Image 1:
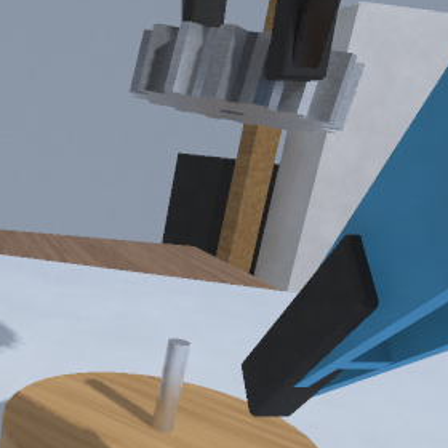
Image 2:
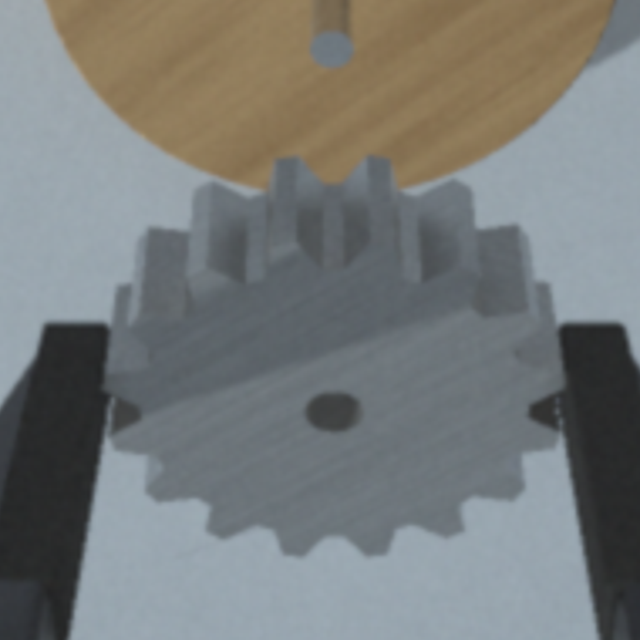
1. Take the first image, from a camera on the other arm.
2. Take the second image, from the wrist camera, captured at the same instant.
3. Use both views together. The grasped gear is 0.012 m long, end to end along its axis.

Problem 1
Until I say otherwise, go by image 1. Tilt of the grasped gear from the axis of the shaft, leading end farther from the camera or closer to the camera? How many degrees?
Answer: Closer, 2°
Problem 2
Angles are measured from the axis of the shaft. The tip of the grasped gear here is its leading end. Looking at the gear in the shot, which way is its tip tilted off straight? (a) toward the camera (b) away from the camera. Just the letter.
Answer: a
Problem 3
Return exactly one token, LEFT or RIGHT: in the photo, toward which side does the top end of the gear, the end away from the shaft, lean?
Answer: RIGHT
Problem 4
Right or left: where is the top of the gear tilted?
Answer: right
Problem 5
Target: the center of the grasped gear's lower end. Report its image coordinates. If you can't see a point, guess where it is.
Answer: (231, 112)
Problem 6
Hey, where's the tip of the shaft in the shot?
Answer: (179, 342)
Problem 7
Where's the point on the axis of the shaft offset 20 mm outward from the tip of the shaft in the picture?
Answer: (196, 257)
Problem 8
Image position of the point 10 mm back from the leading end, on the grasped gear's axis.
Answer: (246, 60)
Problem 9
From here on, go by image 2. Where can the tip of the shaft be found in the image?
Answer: (331, 49)
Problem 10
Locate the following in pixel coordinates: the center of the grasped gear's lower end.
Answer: (333, 322)
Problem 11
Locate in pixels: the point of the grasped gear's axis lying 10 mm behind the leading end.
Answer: (334, 397)
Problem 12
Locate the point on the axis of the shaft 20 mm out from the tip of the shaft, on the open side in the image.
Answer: (332, 140)
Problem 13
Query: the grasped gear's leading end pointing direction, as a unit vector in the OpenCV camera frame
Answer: [0.00, -0.62, 0.78]
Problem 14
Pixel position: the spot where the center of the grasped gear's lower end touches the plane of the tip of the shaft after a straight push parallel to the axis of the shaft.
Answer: (332, 59)
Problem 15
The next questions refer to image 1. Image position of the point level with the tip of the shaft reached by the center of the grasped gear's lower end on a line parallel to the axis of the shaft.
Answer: (184, 342)
